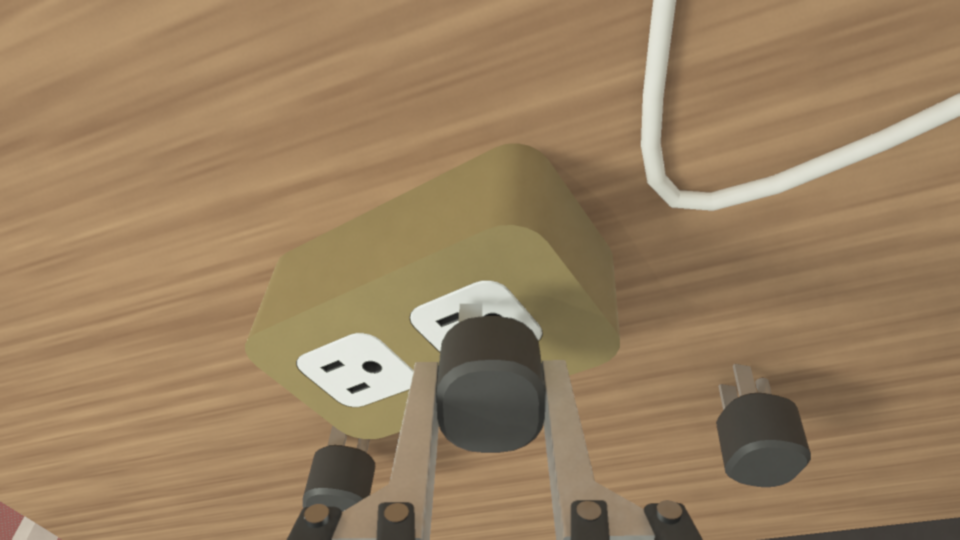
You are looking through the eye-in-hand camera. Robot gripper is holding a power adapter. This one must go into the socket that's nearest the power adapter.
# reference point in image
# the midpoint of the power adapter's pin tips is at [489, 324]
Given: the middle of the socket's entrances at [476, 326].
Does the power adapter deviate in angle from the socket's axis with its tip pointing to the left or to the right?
left
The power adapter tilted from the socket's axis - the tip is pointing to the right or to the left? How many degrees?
2.8 degrees left
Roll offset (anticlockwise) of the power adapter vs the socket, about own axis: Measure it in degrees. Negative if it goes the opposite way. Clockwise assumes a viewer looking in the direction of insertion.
-31.7
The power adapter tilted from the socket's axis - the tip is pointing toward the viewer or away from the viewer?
away
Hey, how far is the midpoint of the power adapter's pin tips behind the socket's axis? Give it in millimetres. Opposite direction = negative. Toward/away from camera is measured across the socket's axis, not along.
-6.0
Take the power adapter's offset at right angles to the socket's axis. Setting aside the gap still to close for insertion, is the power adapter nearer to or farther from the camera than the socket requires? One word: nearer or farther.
nearer
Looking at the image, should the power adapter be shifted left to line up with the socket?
Yes
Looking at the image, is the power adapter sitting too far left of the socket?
No
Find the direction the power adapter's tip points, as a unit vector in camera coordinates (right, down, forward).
[0.00, -0.48, 0.88]
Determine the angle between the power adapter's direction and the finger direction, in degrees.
0.0
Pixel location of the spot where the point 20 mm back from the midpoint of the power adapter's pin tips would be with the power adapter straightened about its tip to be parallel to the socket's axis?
[485, 380]
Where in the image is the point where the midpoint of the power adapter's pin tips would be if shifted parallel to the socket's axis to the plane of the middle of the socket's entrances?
[490, 314]
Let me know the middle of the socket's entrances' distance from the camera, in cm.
21.7 cm
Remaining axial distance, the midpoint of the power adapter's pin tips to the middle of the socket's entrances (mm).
3.8 mm
